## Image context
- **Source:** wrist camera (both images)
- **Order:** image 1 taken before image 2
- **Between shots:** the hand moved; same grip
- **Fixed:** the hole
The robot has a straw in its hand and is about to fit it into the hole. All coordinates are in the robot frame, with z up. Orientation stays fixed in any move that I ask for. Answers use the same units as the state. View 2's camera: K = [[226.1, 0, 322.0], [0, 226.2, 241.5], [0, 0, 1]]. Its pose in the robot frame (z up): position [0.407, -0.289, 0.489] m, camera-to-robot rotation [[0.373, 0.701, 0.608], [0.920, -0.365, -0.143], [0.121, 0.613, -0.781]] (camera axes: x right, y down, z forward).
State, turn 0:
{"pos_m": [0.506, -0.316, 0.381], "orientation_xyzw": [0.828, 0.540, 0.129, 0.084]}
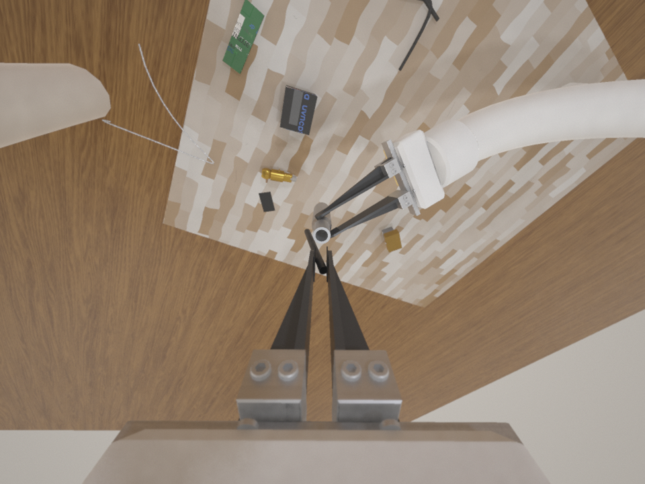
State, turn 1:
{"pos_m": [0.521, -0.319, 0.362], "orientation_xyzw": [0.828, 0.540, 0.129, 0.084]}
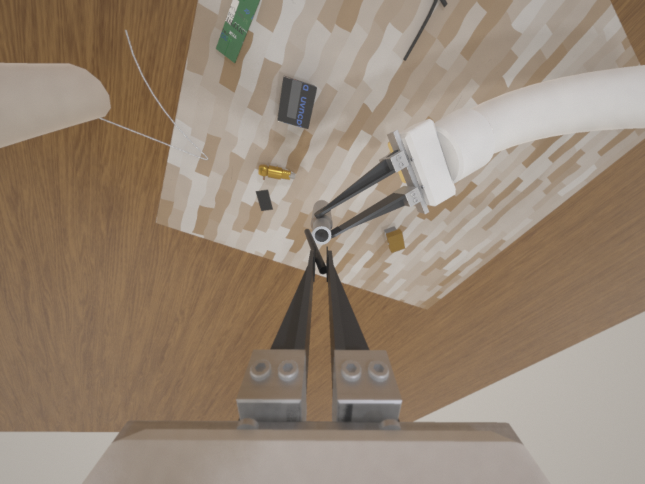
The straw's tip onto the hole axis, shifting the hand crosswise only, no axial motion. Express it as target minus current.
[0.010, 0.012, 0.003]
